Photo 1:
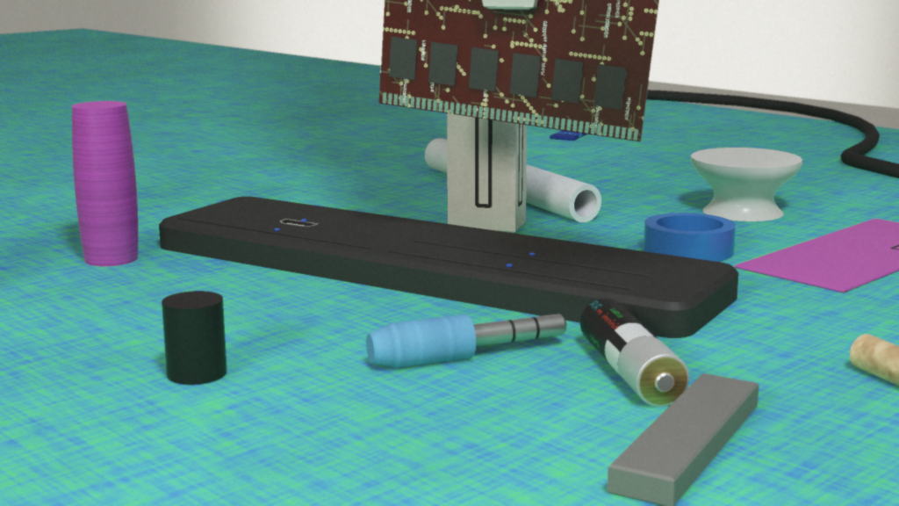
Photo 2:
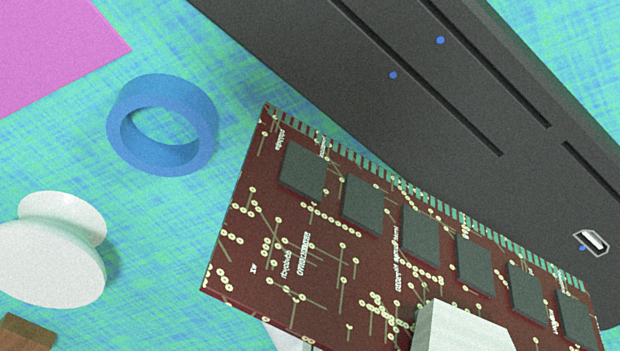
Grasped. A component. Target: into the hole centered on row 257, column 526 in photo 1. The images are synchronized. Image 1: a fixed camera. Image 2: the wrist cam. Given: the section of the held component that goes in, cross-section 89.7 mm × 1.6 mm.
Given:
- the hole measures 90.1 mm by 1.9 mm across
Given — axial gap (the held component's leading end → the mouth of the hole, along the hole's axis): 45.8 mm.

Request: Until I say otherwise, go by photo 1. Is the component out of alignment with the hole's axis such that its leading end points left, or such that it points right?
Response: left
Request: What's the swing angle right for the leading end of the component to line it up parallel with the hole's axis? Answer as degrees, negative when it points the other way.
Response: 5
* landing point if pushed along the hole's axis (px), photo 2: (424, 82)
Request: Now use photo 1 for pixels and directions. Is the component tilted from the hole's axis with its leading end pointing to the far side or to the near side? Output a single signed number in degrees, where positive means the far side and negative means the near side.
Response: 5
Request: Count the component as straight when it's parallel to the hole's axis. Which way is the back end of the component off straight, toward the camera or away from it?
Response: Toward the camera, by 5°.
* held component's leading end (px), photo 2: (434, 200)
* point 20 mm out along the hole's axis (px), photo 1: (527, 199)
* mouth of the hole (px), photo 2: (404, 66)
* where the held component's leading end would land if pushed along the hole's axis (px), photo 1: (505, 254)
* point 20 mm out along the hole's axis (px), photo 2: (407, 111)
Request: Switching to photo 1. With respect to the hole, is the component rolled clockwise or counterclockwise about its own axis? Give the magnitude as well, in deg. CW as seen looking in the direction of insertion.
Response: 14° counterclockwise
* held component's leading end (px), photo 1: (506, 121)
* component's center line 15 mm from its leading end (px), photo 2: (436, 244)
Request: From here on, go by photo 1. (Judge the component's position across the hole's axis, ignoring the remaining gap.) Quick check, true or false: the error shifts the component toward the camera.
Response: False
